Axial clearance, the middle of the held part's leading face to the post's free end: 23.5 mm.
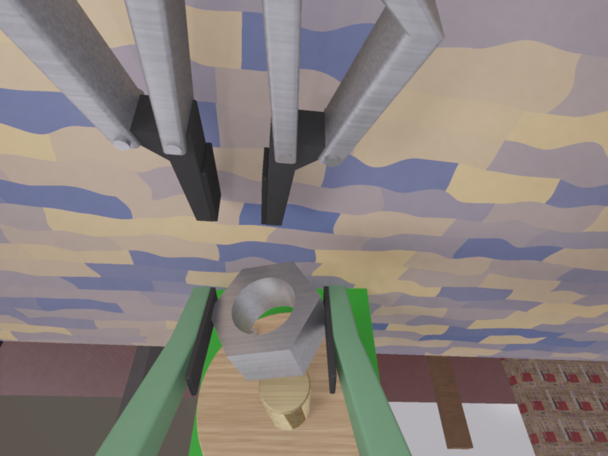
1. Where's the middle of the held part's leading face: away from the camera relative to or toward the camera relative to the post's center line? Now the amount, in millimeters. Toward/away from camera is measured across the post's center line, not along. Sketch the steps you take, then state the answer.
Leading end at (278, 331), post at (284, 384)
Gap along the axis ≈ 23.5 mm
Pushed straight on, it lands at (281, 350)
Its miss has a component of 33.2 px away from the camera
Scale that way ≈ 2.26 px/mm
Offset = 33.2 / 2.26 = 14.7 mm
=> away, 14.7 mm
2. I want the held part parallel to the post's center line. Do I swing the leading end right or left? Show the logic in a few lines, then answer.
Leading end at (278, 331)
20 mm back along its center line: (263, 304)
If it were straight, that would be at (275, 311)
The difference has a component of 10.8 px left
At about 2.71 px/mm, that's 10.8 / 2.71 = 4.0 mm
Its back end leans asin(4.0 / 20) = 12° that way, so its leading end points right
=> left
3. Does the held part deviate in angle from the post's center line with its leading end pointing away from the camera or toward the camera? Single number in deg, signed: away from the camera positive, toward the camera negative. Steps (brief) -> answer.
If it were straight, the held part would be seen about 22° from end-on
It's seen about 34° from end-on
Its back end leans 34 - 22 = 12° away from the camera, so its leading end points toward the camera
=> -12
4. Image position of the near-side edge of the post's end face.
(288, 410)
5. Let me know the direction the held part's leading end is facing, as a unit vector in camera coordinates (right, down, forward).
[0.23, 0.71, 0.67]
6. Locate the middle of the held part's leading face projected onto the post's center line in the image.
(281, 368)
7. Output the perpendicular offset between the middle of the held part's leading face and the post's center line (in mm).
14.8 mm
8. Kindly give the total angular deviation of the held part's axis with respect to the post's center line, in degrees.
16°
